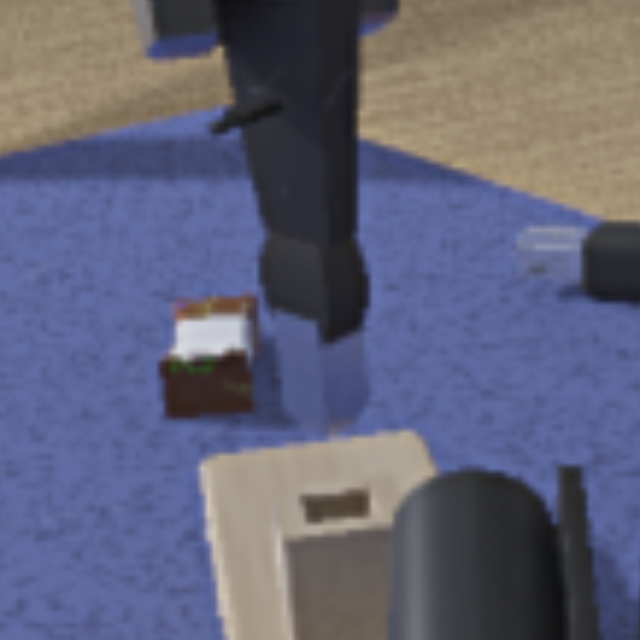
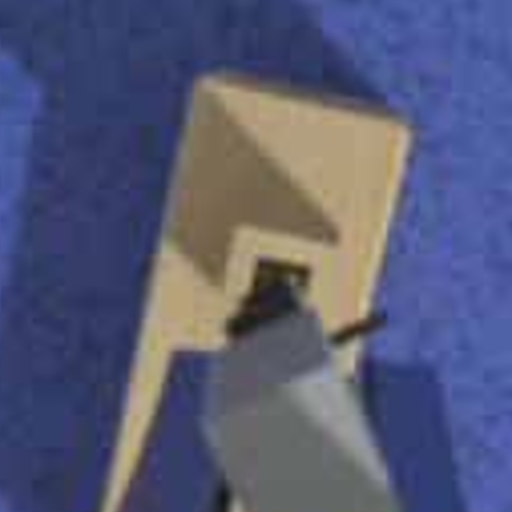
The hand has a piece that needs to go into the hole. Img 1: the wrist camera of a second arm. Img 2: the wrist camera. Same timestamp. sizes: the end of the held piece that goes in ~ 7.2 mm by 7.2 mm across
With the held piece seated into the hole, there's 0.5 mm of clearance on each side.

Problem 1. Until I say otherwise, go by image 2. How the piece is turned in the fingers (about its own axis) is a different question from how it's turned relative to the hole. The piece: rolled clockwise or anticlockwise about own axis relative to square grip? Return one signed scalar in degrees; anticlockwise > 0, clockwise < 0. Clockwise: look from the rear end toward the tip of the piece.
+28
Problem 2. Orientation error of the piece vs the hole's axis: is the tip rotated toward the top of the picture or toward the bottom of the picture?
Down
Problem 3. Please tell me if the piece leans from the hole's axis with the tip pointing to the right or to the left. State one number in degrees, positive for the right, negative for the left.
-2
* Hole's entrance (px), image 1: [338, 505]
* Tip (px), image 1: [329, 426]
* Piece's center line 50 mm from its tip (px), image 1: [287, 23]
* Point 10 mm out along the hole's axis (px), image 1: [330, 428]
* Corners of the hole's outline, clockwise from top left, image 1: [301, 496], [367, 488], [376, 514], [308, 523]
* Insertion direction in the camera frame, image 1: [0.07, 0.88, 0.46]
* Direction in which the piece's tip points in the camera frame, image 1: [0.07, 0.83, 0.55]
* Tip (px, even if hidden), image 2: [278, 305]
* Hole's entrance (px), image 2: [278, 288]
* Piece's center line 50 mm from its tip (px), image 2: [288, 378]
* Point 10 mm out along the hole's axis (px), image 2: [277, 305]
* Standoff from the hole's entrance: 10.4 mm
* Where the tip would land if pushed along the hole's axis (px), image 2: [279, 288]
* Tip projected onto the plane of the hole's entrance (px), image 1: [337, 505]
